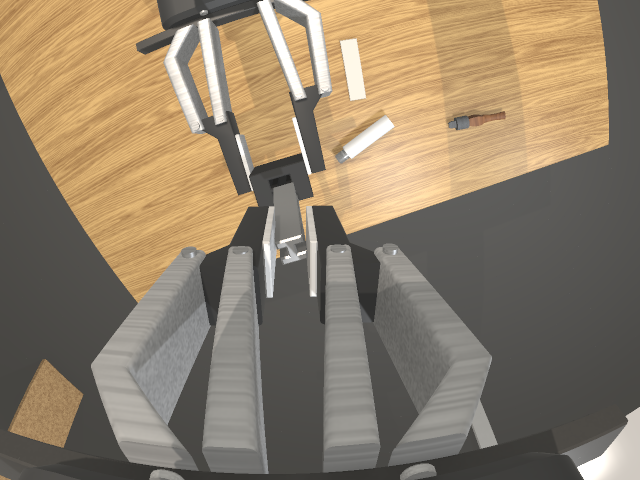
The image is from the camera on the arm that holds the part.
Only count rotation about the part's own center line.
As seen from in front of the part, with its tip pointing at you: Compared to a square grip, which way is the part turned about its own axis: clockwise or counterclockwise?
Clockwise
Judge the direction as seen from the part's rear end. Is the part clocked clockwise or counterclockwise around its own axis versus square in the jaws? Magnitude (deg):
Counterclockwise, 15°
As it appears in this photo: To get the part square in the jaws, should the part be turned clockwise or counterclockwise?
Clockwise
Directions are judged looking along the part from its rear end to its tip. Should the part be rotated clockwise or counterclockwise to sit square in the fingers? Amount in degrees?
Clockwise, 15°
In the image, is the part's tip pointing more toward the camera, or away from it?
Away
